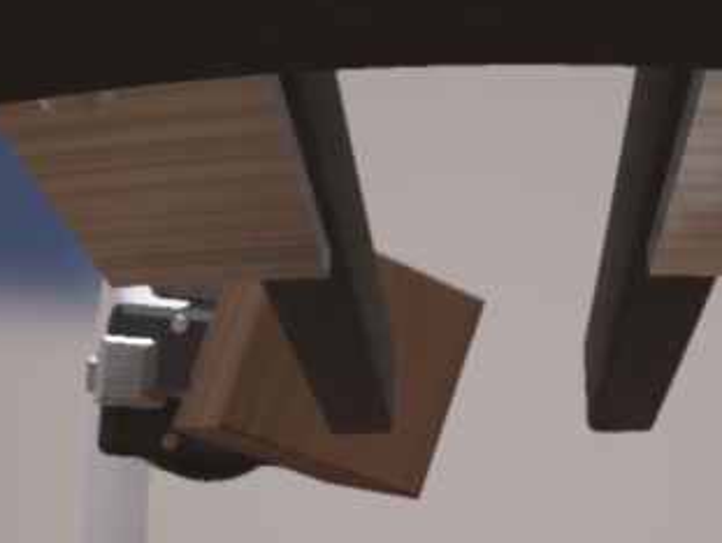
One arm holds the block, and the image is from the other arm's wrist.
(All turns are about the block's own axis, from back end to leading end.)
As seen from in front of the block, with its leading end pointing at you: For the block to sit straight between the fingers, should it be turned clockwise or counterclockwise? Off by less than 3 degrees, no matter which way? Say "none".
Counterclockwise
